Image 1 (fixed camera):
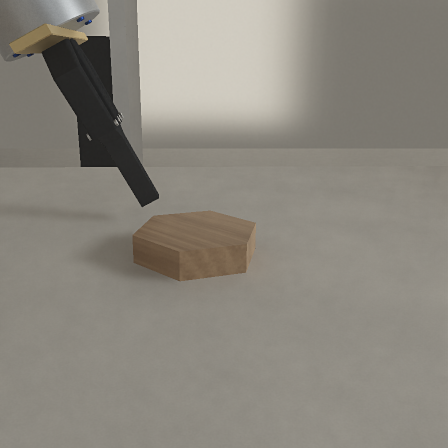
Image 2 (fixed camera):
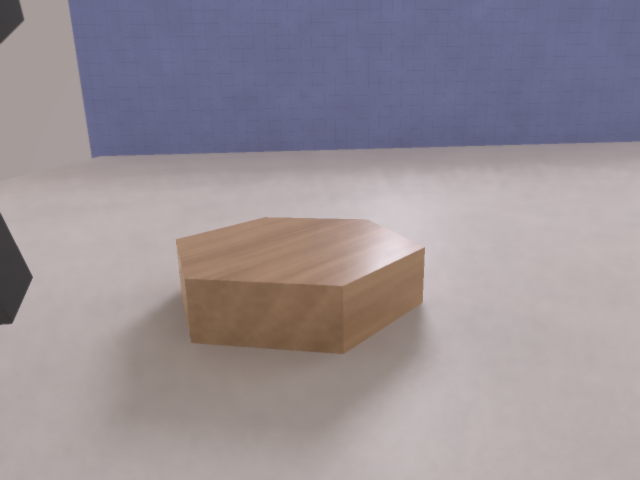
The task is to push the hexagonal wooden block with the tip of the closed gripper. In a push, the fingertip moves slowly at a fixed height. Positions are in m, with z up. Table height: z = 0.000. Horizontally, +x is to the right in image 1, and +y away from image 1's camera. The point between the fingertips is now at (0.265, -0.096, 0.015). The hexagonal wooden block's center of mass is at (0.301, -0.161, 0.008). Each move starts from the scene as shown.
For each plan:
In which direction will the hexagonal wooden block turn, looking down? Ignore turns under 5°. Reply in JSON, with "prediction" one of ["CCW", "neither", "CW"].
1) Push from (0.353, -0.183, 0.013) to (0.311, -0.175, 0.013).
{"prediction": "CW"}
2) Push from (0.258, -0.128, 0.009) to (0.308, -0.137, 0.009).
{"prediction": "CW"}
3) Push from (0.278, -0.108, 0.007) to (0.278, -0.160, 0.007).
{"prediction": "CCW"}
